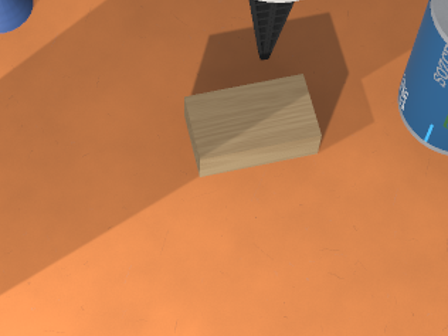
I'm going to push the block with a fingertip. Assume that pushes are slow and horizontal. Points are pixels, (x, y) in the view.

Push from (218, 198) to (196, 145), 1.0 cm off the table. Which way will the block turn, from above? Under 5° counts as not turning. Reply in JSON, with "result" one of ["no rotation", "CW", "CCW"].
{"result": "CW"}

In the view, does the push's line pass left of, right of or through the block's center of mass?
Left of it

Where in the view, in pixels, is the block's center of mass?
(251, 125)

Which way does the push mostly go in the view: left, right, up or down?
up
